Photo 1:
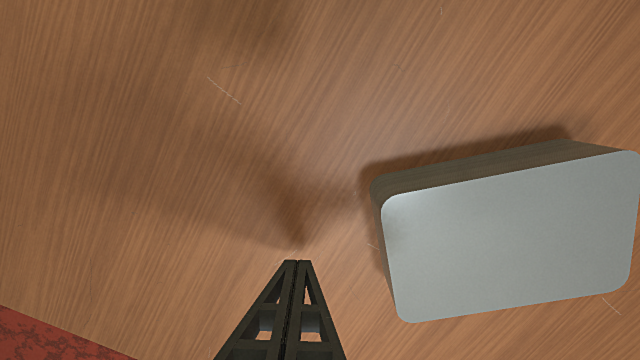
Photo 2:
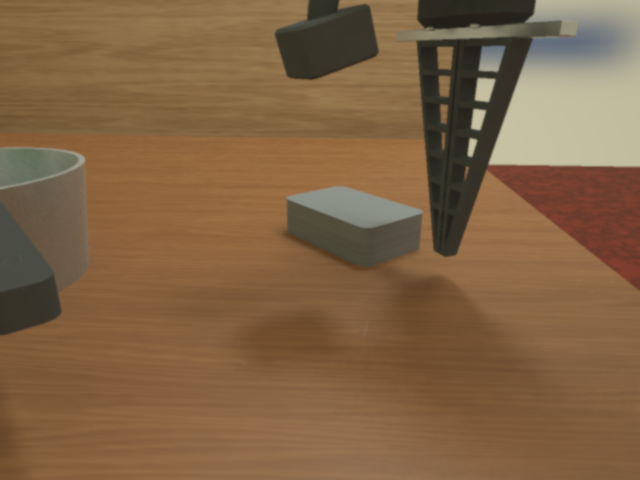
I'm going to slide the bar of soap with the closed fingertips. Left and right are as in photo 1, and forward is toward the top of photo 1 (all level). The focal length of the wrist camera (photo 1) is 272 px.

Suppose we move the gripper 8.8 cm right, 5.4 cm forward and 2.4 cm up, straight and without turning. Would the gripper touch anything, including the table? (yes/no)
yes

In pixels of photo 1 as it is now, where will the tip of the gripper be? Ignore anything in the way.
(585, 163)

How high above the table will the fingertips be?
4.0 cm
